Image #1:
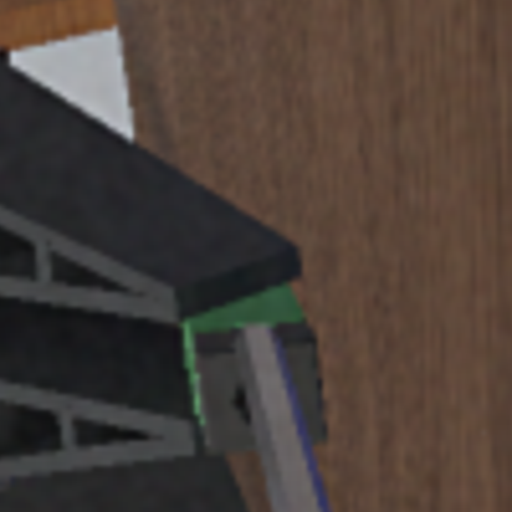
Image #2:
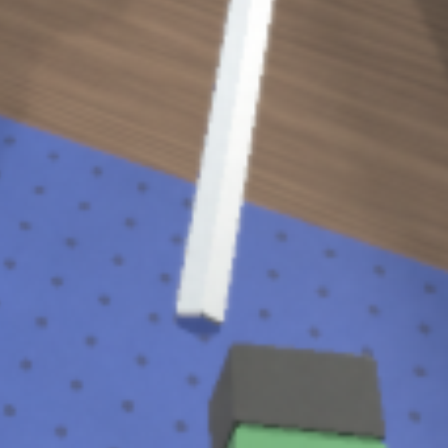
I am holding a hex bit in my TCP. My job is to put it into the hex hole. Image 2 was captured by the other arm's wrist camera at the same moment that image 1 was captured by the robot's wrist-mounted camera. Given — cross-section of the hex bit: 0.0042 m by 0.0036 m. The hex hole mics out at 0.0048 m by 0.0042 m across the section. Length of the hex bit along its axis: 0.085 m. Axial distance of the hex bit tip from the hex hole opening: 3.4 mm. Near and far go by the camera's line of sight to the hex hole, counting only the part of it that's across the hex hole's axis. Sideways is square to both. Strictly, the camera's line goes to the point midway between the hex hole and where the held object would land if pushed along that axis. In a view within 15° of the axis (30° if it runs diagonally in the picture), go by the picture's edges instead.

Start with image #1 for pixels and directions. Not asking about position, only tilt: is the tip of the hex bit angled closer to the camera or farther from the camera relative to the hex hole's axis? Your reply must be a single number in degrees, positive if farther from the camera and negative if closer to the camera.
-10.2

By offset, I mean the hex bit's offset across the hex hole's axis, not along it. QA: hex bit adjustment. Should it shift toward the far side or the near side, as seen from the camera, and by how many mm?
Far side, 7 mm

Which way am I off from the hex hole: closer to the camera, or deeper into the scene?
Closer to the camera.
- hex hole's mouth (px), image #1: [262, 398]
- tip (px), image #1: [256, 341]
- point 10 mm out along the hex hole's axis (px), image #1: [276, 436]
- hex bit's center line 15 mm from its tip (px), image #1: [279, 426]
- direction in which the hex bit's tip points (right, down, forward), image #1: [0.10, -0.37, 0.92]
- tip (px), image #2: [197, 325]
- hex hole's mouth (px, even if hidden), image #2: [287, 377]
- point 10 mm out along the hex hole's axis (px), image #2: [277, 258]
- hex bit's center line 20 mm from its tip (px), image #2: [231, 117]
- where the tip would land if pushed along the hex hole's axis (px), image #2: [198, 367]
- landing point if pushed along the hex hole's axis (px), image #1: [252, 330]

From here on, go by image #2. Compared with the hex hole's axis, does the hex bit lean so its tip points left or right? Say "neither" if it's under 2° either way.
left

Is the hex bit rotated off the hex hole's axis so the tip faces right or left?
left
